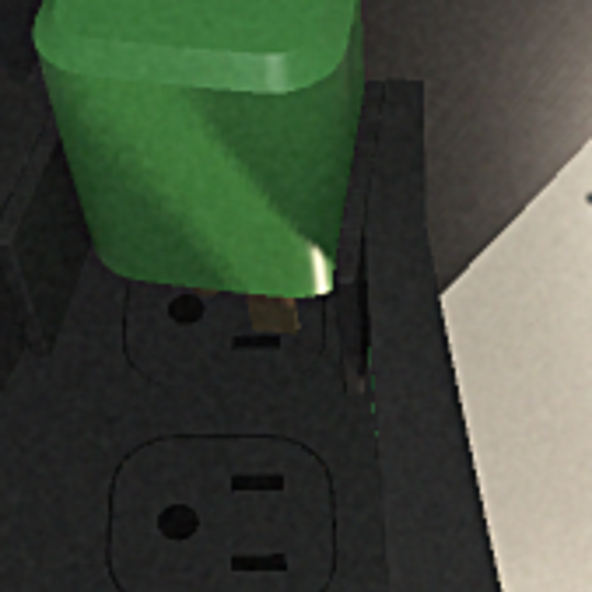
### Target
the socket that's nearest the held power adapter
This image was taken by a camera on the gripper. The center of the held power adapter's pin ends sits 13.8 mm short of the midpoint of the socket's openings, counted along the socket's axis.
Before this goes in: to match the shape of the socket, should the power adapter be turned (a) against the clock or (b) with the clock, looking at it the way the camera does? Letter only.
a
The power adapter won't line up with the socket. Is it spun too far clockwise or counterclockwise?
It's spun 9° too far clockwise.
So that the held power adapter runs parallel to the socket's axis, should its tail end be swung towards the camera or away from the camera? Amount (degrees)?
0°
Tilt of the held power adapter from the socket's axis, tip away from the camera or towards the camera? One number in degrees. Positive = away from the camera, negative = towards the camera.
0
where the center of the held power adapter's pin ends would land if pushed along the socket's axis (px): x=256, y=339
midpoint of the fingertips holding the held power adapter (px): x=234, y=130
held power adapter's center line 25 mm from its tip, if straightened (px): x=227, y=182
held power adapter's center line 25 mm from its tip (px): x=227, y=182
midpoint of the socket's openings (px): x=223, y=309
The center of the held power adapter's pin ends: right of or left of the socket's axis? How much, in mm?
4.1 mm right
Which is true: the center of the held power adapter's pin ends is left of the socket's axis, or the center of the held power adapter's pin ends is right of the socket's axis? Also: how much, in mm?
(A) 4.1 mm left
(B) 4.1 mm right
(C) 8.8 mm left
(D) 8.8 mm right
B
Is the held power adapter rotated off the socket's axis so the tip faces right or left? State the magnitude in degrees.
0°
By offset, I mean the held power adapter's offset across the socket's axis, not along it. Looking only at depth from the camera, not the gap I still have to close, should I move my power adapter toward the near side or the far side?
Toward the far side.
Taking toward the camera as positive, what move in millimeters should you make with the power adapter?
-6.6 mm
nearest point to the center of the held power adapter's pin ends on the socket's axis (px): x=212, y=258
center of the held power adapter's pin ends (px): x=247, y=289
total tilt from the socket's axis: 0°
